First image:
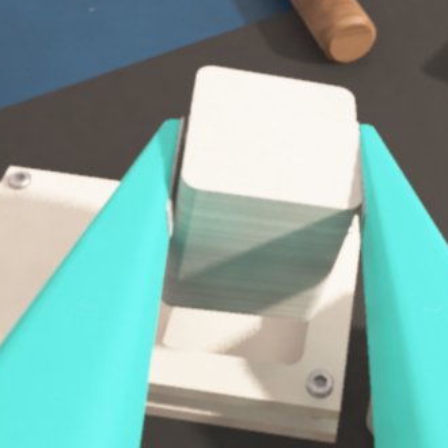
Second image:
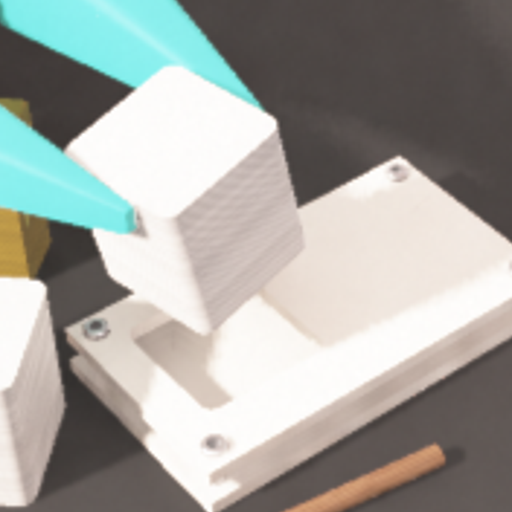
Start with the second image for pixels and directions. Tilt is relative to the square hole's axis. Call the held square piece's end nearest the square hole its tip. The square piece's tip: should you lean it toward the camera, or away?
toward
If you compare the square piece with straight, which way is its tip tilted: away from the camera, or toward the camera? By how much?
Away from the camera, 4.9 degrees
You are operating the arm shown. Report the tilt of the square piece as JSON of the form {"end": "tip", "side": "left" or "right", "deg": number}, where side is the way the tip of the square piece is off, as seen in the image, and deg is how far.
{"end": "tip", "side": "right", "deg": 8.5}
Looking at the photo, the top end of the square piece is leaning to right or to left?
left
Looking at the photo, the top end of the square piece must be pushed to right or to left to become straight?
right
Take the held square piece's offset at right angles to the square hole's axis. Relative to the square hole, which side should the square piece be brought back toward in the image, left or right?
Right
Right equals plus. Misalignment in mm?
-2.8 mm
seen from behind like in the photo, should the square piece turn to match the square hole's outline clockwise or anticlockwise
clockwise
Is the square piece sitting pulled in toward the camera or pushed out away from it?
Pushed out away from the camera, 3.6 mm.
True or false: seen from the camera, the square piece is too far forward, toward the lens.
False
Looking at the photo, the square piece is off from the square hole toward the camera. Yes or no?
No
